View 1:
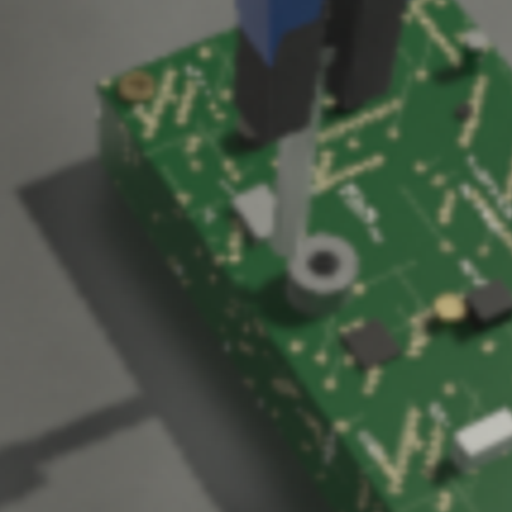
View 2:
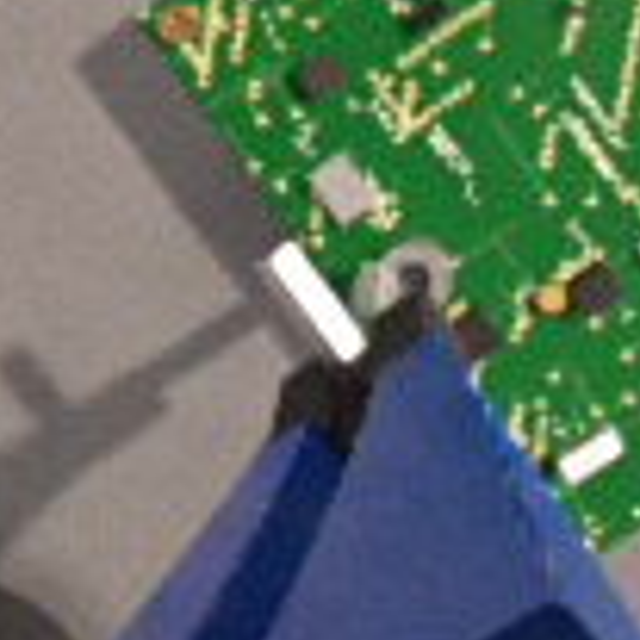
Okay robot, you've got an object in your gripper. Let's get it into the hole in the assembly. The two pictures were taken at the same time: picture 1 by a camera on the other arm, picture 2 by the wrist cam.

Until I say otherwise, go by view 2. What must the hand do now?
Move the object 6.3 mm right and 1.1 mm toward the bottom of the picture. Then push it straight in.

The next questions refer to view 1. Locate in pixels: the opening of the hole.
(323, 263)

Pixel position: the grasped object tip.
(286, 246)

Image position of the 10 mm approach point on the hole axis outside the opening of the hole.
(328, 227)

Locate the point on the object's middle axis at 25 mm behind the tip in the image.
(297, 152)

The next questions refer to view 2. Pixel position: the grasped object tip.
(371, 276)

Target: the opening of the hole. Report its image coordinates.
(413, 280)

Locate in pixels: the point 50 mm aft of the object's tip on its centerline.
(361, 375)

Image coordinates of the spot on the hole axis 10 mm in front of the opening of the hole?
(414, 295)

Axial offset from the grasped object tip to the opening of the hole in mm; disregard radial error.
2.2 mm

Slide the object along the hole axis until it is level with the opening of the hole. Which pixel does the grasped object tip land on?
(372, 273)

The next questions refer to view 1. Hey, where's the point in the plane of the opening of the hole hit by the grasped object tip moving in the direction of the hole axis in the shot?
(285, 254)
